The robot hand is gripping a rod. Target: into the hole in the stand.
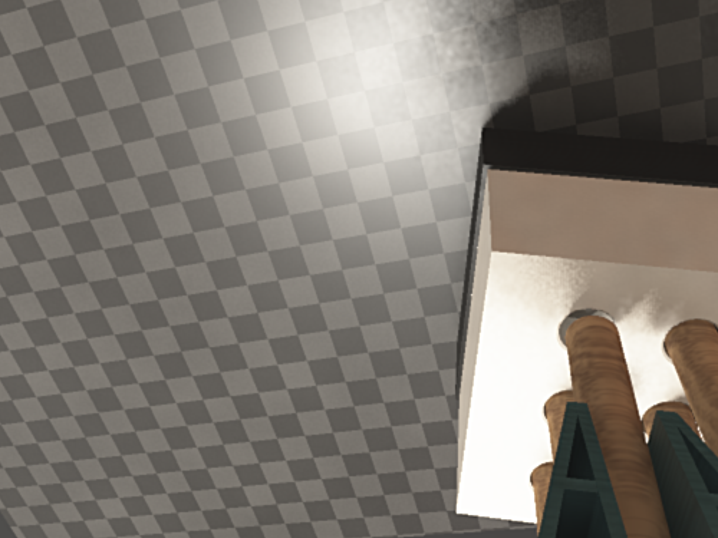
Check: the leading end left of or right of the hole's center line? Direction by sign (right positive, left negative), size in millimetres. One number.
0.7
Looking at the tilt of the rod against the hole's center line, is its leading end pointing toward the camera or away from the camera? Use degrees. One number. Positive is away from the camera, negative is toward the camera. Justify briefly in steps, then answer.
If it were straight, the rod would be seen about 36° from end-on
It's seen about 36° from end-on
Its back end leans 36 - 36 = 0°
Final answer: 0
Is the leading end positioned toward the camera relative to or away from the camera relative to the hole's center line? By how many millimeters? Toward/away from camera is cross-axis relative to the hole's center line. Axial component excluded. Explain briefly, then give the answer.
Leading end at (591, 332), hole at (587, 333)
Gap along the axis ≈ 4.2 mm
Pushed straight in, it lands at (587, 318)
Its miss has a component of 14.4 px toward the camera
Scale that way ≈ 4.8 px/mm
Offset = 14.4 / 4.8 = 3.0 mm
Final answer: Toward, 3.0 mm
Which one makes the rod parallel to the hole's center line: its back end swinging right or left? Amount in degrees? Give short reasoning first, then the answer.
Leading end at (591, 332)
30 mm back along its center line: (617, 469)
If it were straight, that would be at (626, 468)
The difference has a component of 8.3 px left
At about 8.05 px/mm, that's 8.3 / 8.05 = 1.0 mm
Its back end leans asin(1.0 / 30) = 2° that way, so its leading end points right
Final answer: Right, 2°
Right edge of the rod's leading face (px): (610, 329)
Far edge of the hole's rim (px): (592, 354)
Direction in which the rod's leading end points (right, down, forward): [0.16, -0.47, 0.87]
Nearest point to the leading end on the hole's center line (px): (590, 347)
